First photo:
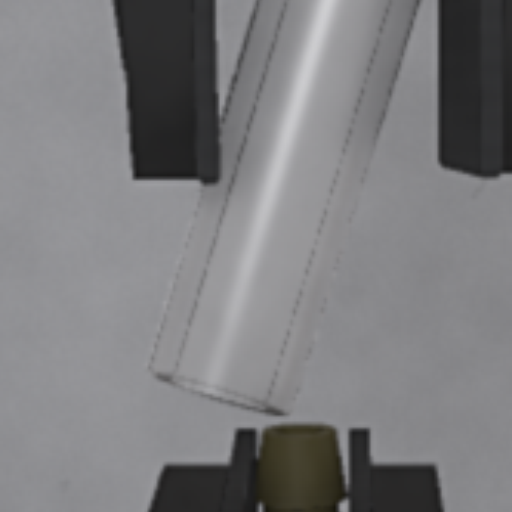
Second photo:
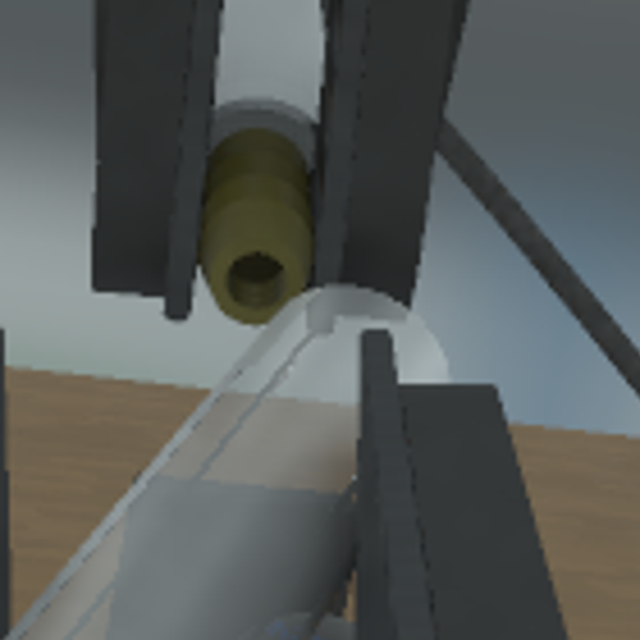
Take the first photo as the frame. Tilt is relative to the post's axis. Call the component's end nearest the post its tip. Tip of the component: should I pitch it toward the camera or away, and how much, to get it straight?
Away, 5°
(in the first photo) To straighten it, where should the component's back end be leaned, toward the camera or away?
It should be leaned toward the camera.
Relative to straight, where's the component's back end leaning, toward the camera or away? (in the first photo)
It's leaning away from the camera.
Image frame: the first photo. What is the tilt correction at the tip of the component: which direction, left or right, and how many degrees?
Right, 18°
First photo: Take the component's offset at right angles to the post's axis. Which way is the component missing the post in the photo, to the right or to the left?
It's missing it to the left.
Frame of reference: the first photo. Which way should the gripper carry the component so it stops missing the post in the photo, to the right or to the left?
It should carry it to the right.
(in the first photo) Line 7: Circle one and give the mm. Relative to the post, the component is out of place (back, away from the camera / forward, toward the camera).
Back, away from the camera, 5 mm
